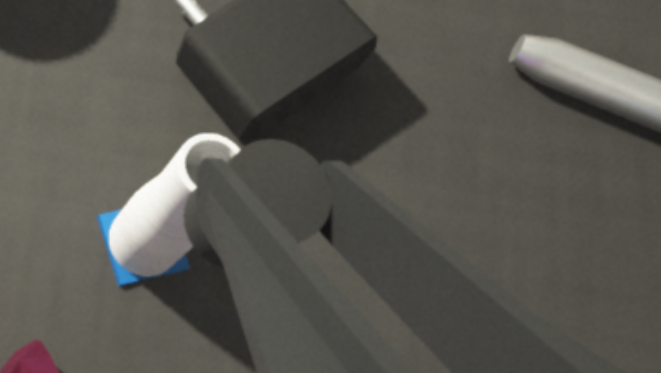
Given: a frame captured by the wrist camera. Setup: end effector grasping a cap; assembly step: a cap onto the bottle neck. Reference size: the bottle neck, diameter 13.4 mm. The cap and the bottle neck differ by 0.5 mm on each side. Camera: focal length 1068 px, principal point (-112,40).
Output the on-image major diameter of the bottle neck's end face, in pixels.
72
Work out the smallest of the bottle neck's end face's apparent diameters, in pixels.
63
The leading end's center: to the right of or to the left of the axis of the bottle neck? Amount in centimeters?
0.02 cm right
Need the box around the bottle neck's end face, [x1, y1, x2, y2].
[178, 133, 247, 199]
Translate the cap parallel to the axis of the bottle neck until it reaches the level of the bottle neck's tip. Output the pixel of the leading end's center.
(222,229)
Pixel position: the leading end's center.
(230,222)
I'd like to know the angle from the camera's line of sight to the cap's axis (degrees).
22
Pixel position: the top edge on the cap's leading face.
(224,176)
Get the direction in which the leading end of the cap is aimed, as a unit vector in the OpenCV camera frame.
[-0.03, 0.37, 0.93]
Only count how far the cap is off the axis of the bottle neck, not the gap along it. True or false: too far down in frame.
True
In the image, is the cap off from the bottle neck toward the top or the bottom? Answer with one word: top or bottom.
bottom
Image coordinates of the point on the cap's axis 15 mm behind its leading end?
(258,203)
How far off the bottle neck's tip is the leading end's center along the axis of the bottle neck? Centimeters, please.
0.52 cm
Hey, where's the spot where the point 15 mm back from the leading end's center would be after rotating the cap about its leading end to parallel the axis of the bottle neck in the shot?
(255,200)
